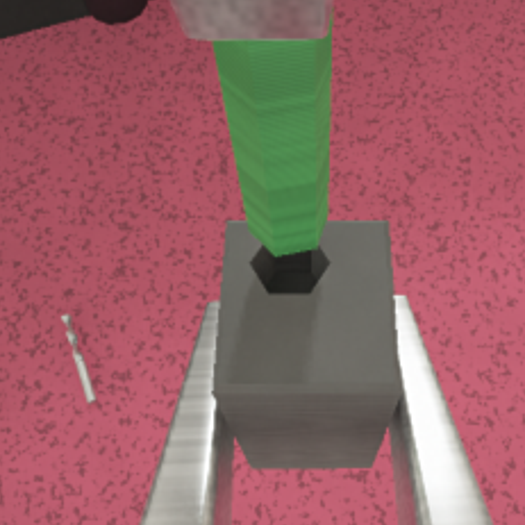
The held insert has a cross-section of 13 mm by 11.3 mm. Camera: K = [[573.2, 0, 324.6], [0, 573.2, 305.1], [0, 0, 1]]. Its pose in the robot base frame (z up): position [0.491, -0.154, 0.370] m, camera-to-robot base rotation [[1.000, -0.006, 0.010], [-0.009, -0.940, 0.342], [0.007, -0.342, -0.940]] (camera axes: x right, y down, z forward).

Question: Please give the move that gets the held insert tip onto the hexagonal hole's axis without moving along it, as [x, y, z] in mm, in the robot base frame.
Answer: [-0.2, -1.9, 0.2]

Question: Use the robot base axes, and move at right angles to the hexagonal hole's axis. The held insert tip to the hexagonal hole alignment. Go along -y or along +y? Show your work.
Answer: Move right ≈ -0.4 mm, along [1.00, 0.09, -0.01]
Move to the far side ≈ -1.9 mm, along [-0.09, 0.99, -0.12]
y: -0.4 × 0.09 + -1.9 × 0.99 = -1.9 mm
=> -y

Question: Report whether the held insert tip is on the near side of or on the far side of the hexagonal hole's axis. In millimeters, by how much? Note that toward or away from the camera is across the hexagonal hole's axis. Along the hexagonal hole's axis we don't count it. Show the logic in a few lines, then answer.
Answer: Leading end at (288, 224), hexagonal hole at (290, 262)
Gap along the axis ≈ 8.7 mm
Pushed straight in, it lands at (291, 253)
Its miss has a component of 9.3 px to the far side
Scale that way ≈ 4.91 px/mm
Offset = 9.3 / 4.91 = 1.9 mm
=> 1.9 mm to the far side

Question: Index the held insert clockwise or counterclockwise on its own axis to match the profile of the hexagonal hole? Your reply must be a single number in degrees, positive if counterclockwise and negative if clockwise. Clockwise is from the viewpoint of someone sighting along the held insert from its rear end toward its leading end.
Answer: -13

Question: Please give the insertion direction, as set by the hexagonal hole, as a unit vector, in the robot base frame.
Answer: [0.00, -0.12, -0.99]

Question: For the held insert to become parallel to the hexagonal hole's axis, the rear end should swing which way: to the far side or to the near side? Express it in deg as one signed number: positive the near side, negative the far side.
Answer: 0
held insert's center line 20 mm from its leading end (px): (281, 134)
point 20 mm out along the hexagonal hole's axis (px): (283, 189)
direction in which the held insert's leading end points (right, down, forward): [-0.01, 0.46, 0.89]
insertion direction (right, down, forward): [-0.01, 0.46, 0.89]
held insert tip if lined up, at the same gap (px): (287, 234)
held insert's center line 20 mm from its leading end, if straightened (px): (281, 134)
